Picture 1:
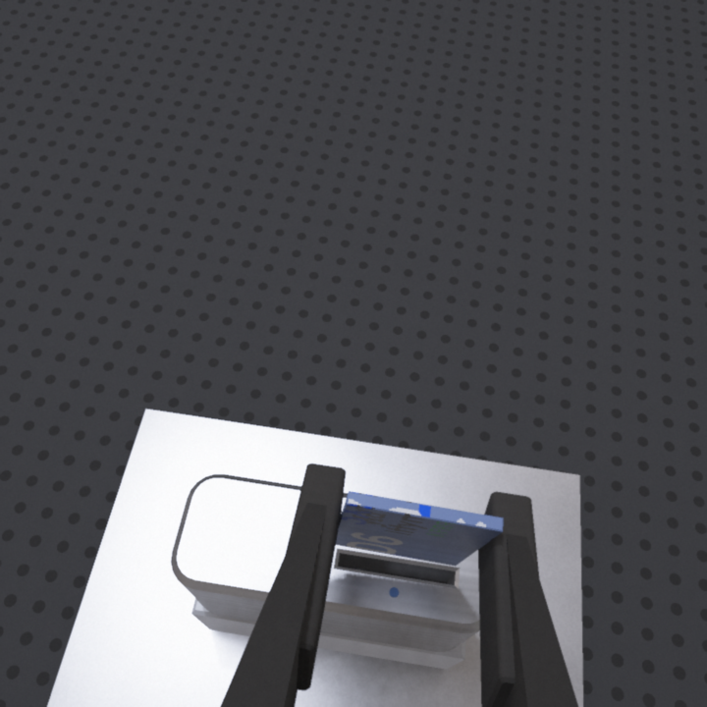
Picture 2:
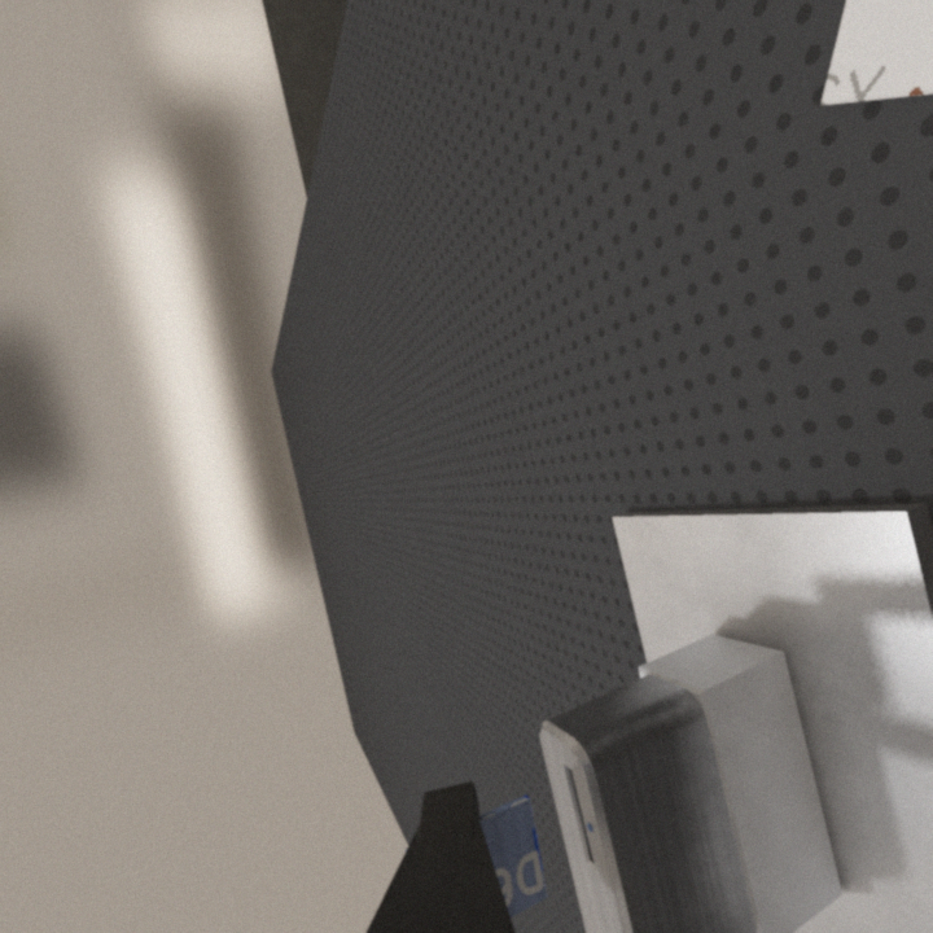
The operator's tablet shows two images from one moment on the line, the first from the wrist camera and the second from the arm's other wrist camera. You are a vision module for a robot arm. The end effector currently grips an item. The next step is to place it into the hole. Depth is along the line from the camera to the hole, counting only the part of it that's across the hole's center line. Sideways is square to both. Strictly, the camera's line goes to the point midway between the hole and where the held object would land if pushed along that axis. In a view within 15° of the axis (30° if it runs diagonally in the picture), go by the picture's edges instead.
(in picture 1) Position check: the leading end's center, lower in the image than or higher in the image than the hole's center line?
Higher
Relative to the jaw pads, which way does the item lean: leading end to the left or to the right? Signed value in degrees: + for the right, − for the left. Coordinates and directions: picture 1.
-3.9
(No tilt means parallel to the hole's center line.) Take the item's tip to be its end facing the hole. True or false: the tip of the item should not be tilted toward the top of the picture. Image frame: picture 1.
True
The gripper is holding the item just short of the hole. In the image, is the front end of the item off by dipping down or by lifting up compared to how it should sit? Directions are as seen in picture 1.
up
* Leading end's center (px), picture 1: (394, 550)
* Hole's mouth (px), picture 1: (396, 568)
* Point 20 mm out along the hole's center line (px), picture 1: (406, 545)
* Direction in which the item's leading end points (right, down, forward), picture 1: [-0.09, 0.44, 0.89]
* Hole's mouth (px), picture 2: (579, 817)
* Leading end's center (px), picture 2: (537, 845)
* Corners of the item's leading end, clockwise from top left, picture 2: (526, 794), (530, 798), (547, 897), (543, 892)
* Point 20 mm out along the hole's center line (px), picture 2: (510, 854)
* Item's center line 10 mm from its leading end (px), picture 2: (501, 863)
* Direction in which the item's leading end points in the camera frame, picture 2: [0.90, -0.14, 0.41]
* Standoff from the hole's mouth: 12.7 mm
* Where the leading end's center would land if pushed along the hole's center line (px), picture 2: (579, 822)
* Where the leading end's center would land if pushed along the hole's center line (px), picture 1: (389, 564)
